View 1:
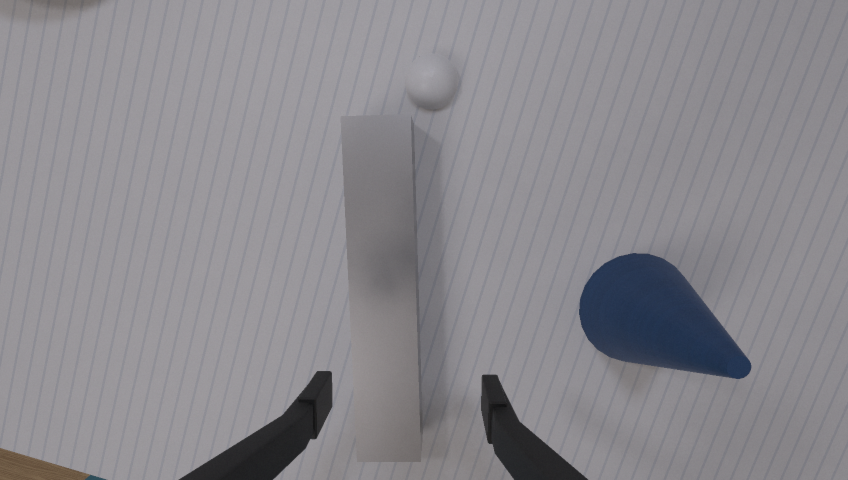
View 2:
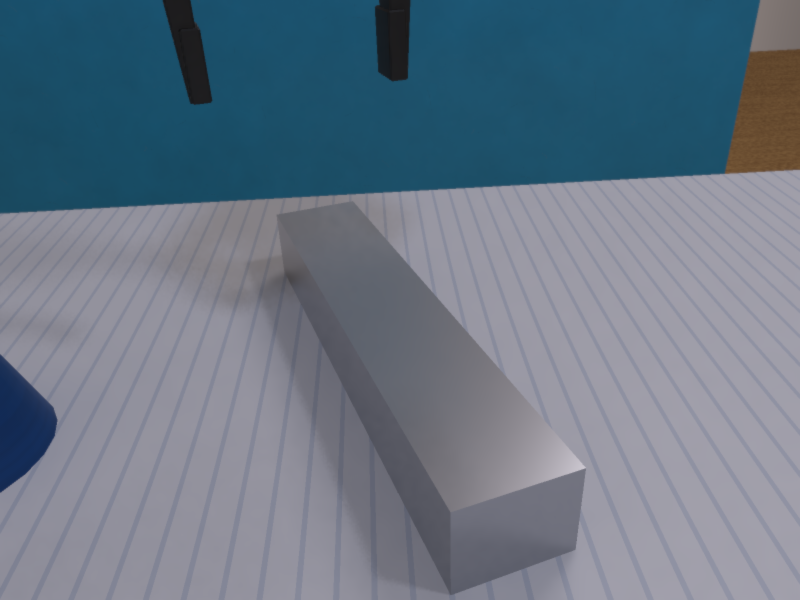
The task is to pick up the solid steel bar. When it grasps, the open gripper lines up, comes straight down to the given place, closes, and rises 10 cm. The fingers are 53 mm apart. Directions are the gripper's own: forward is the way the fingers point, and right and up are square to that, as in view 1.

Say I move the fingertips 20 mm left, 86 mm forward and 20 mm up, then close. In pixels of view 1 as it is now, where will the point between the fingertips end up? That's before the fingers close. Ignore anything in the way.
(382, 283)

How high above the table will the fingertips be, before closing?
14 mm

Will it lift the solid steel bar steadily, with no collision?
Yes
